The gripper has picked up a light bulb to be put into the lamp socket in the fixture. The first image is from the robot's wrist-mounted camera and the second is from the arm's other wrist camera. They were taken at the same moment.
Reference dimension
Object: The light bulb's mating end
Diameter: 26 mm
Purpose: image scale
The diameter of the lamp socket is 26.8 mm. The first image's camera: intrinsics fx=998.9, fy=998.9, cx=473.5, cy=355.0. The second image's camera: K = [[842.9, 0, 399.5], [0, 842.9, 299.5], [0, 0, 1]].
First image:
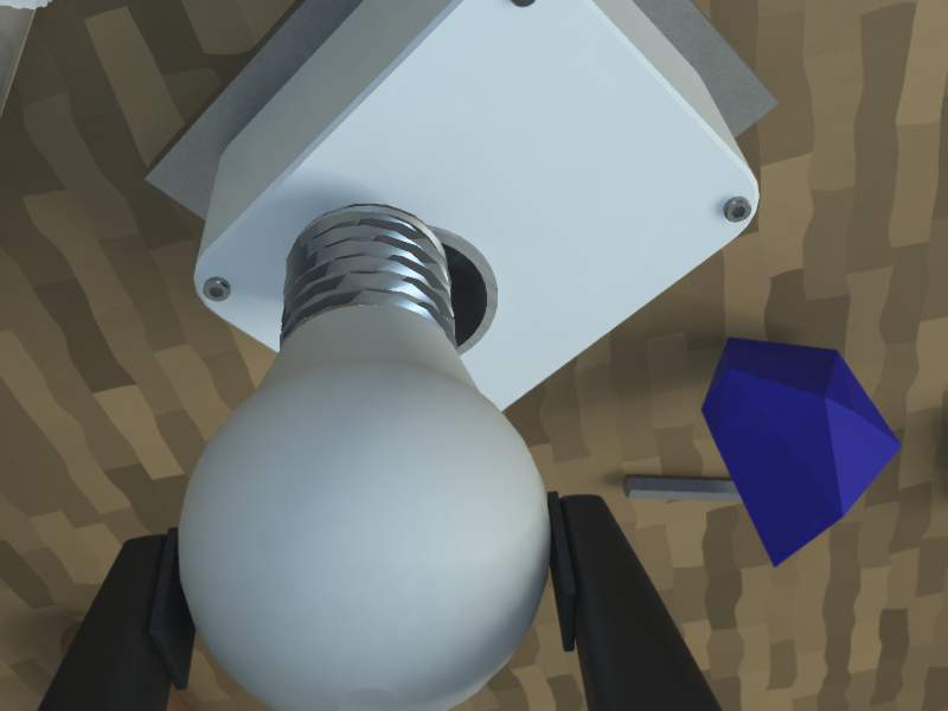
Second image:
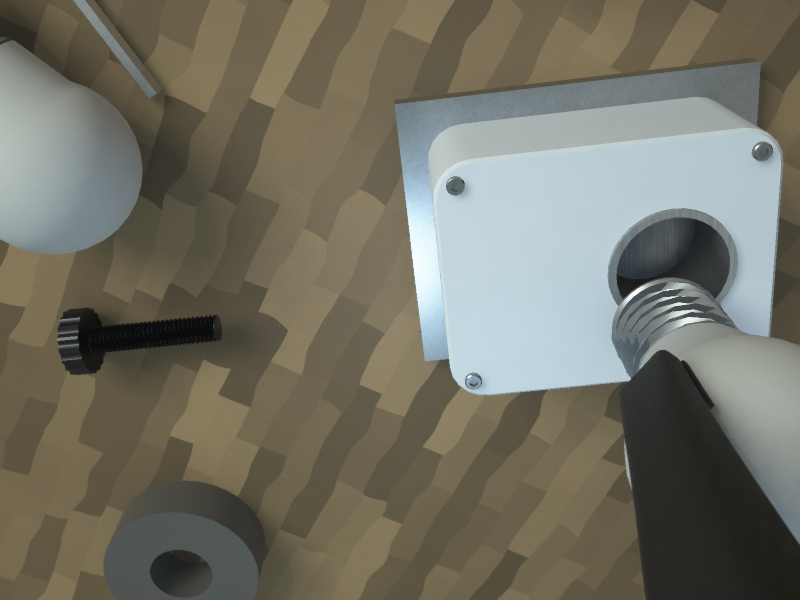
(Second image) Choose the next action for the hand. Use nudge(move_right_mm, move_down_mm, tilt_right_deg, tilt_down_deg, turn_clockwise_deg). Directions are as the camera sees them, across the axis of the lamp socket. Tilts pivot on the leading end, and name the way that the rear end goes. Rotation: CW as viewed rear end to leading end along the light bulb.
nudge(1.8, -12.1, 0, 0, 0)
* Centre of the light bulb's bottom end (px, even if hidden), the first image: (368, 267)
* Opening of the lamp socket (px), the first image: (408, 302)
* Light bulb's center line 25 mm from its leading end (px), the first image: (368, 373)
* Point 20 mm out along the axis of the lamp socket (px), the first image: (411, 383)
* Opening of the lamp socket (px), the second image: (673, 270)
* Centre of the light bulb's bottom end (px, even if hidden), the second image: (663, 323)
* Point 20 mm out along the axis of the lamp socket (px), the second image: (700, 306)
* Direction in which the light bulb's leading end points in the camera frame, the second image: [0.00, -0.42, 0.91]
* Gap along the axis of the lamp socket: 3.9 mm
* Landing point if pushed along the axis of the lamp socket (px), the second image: (658, 316)
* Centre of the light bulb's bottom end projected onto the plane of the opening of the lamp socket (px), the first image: (368, 252)

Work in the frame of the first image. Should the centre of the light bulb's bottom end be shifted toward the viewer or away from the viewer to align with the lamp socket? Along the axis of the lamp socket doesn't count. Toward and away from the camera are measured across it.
Away

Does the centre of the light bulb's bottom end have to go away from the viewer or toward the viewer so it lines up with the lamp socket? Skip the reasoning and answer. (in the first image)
Away
